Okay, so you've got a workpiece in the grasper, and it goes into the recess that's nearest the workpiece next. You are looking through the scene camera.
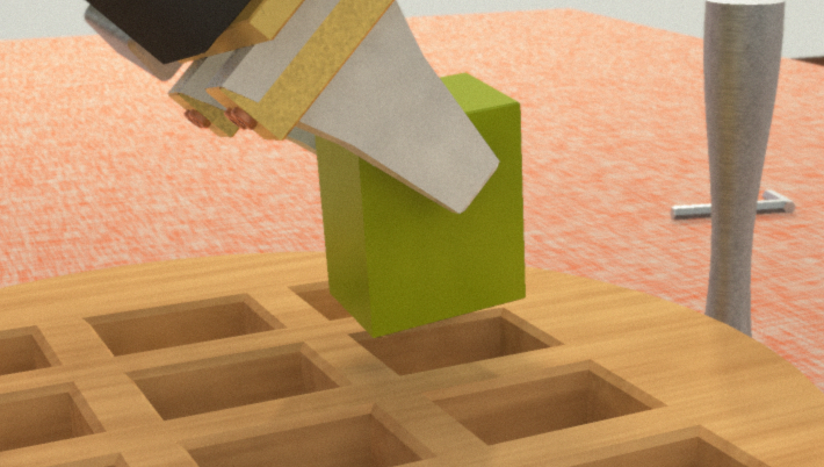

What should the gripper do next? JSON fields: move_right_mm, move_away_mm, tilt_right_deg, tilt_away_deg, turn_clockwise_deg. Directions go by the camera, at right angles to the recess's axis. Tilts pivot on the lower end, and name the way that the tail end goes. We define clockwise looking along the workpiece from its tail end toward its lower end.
{"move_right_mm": 7.1, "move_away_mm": 2.0, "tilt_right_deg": 2, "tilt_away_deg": 8, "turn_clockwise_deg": -1}

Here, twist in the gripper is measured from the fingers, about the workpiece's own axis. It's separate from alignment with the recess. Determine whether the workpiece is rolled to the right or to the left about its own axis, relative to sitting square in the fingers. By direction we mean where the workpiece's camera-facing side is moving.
Right

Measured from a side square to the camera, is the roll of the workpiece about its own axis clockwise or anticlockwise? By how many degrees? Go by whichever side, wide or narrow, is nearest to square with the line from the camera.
23° anticlockwise

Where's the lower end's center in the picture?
(426, 296)

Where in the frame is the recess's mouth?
(455, 339)

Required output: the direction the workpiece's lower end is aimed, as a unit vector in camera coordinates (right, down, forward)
[0.04, 0.90, 0.43]

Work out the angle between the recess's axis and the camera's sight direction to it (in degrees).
70

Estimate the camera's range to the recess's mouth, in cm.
35.6 cm

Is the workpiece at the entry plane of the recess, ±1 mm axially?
No

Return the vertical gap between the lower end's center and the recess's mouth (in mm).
12.3

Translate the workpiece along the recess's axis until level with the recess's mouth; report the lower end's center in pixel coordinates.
(427, 342)

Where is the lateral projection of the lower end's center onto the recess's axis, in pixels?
(454, 293)
